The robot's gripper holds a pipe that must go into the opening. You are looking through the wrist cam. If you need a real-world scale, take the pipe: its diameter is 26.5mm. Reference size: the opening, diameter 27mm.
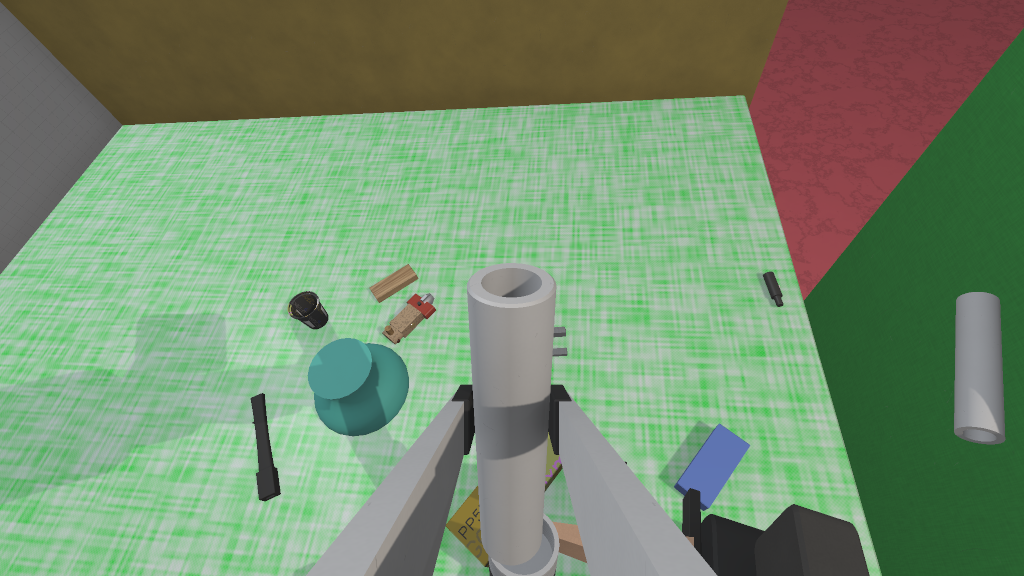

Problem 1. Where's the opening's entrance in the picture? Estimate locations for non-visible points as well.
[523, 541]

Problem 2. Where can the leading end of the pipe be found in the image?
[511, 534]

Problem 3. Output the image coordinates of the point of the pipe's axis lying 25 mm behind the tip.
[511, 498]

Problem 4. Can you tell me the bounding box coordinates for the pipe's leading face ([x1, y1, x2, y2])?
[481, 506, 542, 565]

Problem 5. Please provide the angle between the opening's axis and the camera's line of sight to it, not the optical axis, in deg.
25

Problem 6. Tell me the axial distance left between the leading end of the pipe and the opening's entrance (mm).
1.6

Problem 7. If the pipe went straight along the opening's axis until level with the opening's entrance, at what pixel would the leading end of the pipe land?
[511, 536]

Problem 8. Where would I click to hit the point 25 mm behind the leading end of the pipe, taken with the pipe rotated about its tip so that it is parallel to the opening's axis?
[511, 504]

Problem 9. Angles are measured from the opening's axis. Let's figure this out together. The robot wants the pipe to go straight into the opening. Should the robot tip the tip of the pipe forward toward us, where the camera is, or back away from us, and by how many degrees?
Back away from us, 6 degrees.

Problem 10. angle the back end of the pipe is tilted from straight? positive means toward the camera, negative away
-6°

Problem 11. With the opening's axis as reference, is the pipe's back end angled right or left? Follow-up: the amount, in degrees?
1° left

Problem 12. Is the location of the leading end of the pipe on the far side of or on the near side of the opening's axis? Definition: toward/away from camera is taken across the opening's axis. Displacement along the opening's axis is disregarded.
far side
